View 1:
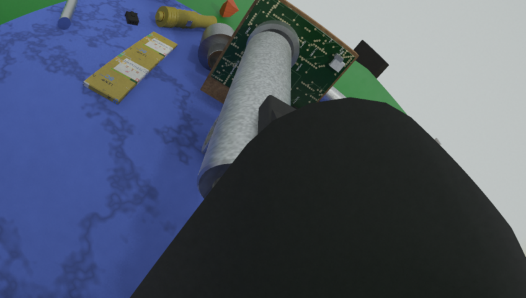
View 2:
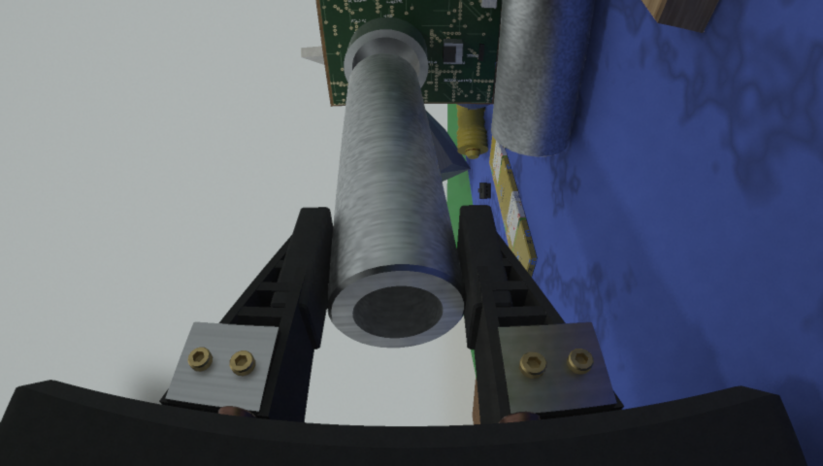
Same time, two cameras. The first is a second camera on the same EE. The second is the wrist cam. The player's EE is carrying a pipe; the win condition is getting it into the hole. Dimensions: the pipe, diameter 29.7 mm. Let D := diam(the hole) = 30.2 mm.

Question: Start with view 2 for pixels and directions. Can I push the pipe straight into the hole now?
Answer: No. Swing the pipe's back end 3.8° to the left and 5.3° away from the viewer, pivoting on its tip. Move the pipe 2.0 mm toward the viewer. Then slide it straight in.
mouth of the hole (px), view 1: (272, 49)
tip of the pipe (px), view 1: (268, 52)
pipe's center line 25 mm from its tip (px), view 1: (265, 68)
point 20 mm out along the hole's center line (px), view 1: (269, 57)
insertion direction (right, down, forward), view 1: [0.12, -0.59, 0.80]
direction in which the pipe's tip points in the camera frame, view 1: [0.09, -0.68, 0.73]
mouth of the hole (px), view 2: (385, 68)
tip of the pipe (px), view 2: (383, 85)
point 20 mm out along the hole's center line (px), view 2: (383, 89)
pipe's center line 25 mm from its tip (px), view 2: (385, 112)
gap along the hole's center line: 13.2 mm
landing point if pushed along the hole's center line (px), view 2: (385, 72)
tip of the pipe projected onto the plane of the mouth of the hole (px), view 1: (270, 47)
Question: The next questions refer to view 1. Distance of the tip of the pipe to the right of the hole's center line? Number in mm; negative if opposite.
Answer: -1.8
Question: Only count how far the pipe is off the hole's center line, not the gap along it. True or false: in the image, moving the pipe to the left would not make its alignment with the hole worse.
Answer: False
